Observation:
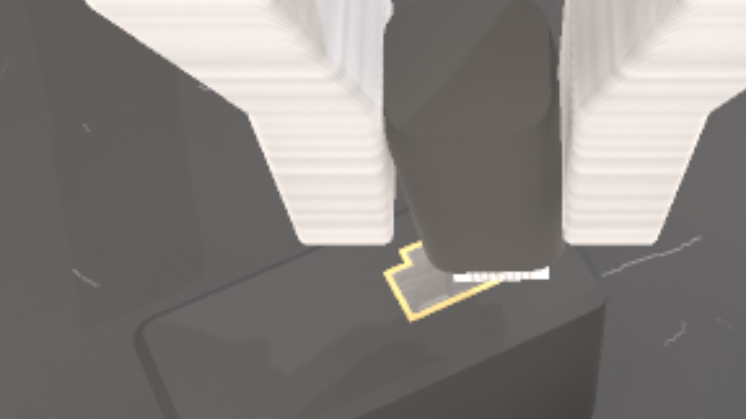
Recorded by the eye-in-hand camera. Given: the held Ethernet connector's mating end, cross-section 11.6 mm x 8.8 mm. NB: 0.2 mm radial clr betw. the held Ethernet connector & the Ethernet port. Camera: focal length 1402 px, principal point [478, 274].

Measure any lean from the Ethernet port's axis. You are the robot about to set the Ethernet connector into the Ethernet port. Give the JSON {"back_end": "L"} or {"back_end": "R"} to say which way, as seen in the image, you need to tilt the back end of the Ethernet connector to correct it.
{"back_end": "R"}
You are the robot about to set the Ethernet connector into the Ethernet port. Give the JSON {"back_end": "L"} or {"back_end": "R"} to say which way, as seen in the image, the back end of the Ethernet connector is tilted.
{"back_end": "L"}
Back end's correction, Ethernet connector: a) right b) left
a
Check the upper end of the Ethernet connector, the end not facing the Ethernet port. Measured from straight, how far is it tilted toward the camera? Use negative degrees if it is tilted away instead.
14°
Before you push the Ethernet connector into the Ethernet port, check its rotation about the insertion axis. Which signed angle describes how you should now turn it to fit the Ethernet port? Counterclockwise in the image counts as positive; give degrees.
+27°
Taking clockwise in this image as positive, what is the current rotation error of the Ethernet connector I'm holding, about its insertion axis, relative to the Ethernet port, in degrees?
+27°
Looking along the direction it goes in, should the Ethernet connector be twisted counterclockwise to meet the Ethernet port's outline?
Yes.
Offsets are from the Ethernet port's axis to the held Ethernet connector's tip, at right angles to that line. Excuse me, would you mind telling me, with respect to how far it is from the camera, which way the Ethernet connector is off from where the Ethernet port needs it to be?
Too near the camera
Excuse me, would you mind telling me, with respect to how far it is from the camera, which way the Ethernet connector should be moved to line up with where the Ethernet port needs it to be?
Farther from the camera
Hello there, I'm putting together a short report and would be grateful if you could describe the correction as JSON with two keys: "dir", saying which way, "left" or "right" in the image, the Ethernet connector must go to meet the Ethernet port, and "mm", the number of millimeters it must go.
{"dir": "left", "mm": 8}
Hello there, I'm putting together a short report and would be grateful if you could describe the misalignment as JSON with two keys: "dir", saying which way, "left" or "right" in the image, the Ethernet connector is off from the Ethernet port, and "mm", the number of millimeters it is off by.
{"dir": "right", "mm": 8}
